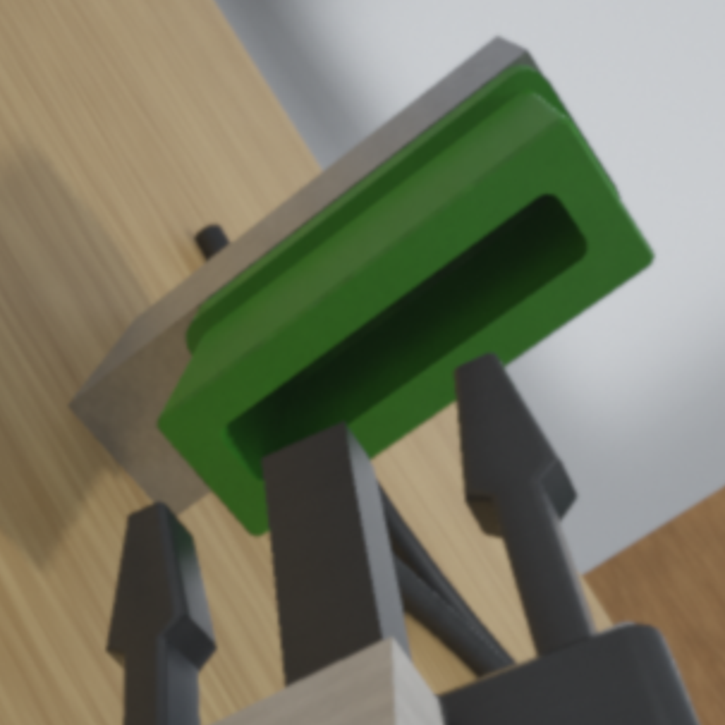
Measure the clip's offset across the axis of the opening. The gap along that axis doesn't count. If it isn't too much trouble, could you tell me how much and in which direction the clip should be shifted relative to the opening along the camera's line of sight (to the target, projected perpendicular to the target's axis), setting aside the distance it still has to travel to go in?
5.3 mm toward the camera
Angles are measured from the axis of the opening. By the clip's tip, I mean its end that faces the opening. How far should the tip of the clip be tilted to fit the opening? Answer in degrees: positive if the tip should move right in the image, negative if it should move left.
+9.9°
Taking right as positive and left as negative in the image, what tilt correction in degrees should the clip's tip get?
9.9°
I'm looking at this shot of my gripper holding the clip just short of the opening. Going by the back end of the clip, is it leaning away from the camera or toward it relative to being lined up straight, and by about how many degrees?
Away from the camera, 19.3°
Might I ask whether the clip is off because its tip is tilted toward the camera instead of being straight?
Yes
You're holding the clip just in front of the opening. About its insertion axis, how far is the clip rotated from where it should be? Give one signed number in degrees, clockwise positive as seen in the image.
+10.8°
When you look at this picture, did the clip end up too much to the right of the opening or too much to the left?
left
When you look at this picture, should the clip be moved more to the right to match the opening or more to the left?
right
